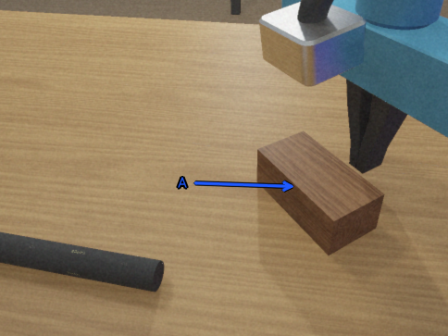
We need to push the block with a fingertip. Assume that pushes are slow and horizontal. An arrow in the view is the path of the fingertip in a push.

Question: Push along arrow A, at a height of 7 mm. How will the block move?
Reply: It slides, and turns clockwise by about 15° (seen from above).
